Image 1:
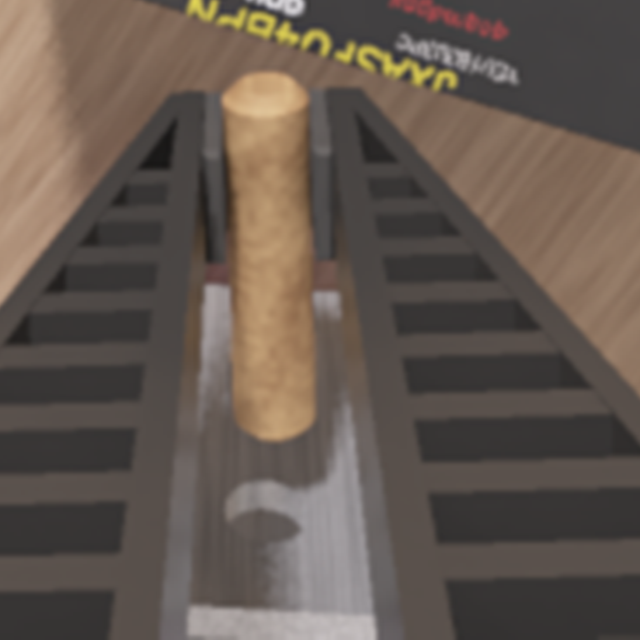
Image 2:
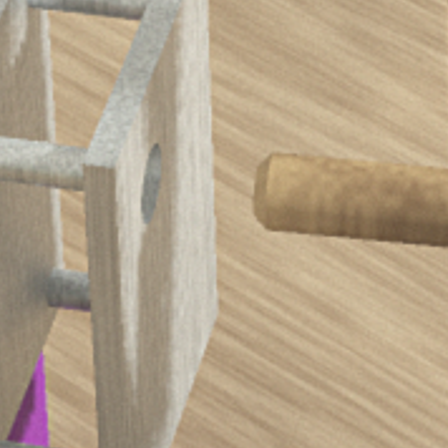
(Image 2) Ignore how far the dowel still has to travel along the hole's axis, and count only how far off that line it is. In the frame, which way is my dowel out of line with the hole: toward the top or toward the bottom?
top
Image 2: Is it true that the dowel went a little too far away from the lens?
No
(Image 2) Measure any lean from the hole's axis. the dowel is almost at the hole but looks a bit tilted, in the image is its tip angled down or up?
its tip is angled down.
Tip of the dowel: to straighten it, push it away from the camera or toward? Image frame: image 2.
Away
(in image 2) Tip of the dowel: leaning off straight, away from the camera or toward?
Toward
